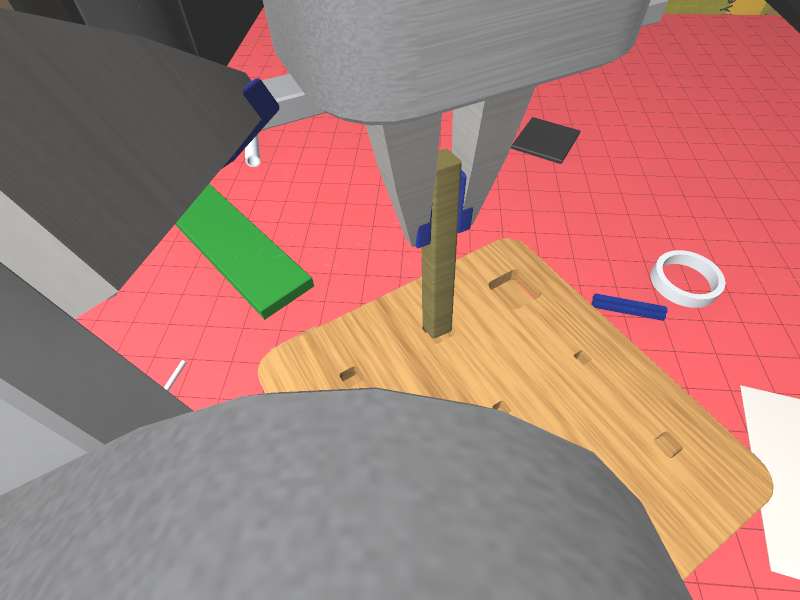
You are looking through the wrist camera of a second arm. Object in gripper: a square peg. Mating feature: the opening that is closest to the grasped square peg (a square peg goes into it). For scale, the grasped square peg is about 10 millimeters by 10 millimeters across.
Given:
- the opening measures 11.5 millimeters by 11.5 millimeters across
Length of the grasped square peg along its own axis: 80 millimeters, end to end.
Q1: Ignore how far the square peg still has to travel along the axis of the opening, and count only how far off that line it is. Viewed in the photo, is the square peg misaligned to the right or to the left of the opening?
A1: Left
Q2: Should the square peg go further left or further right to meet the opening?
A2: right
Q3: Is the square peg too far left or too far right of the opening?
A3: left
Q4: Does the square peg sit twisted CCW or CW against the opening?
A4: It sits twisted 5° CW.
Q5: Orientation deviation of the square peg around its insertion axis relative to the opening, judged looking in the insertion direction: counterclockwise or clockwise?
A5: clockwise
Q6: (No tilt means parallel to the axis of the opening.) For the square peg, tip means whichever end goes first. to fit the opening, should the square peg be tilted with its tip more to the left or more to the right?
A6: left
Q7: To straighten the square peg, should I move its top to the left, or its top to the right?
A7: Top to the right
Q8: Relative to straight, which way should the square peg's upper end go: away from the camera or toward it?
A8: Its upper end should go toward the camera.
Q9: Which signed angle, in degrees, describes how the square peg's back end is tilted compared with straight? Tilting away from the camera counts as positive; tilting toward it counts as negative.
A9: +6°
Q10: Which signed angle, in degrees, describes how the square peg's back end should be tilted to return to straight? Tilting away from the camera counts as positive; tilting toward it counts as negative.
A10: -6°
